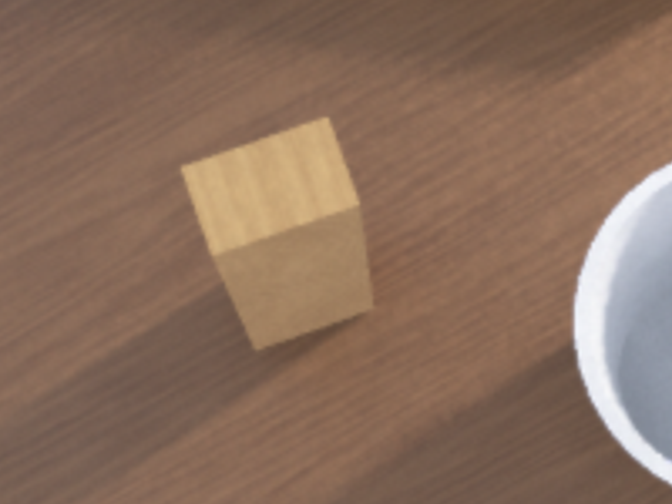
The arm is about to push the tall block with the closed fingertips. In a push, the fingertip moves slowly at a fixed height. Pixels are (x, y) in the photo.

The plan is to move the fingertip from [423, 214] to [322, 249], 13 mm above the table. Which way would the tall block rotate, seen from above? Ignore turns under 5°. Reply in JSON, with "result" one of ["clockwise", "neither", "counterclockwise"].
{"result": "counterclockwise"}
